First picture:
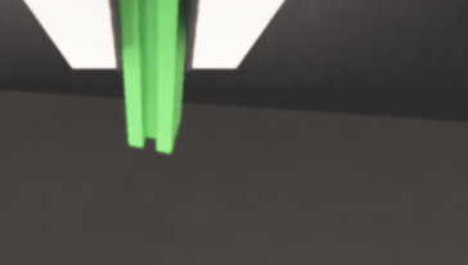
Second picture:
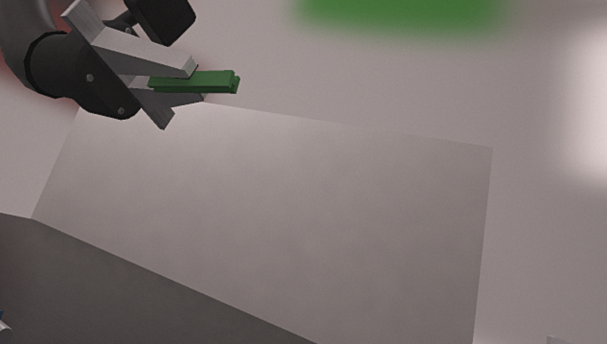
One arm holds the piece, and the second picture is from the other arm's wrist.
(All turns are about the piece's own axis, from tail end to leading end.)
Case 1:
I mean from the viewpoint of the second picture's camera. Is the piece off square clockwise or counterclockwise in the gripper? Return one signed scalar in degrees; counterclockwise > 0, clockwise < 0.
14

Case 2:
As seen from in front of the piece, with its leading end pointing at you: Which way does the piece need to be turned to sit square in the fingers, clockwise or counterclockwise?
clockwise

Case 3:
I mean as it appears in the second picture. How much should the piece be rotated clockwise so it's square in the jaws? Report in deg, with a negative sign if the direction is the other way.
14
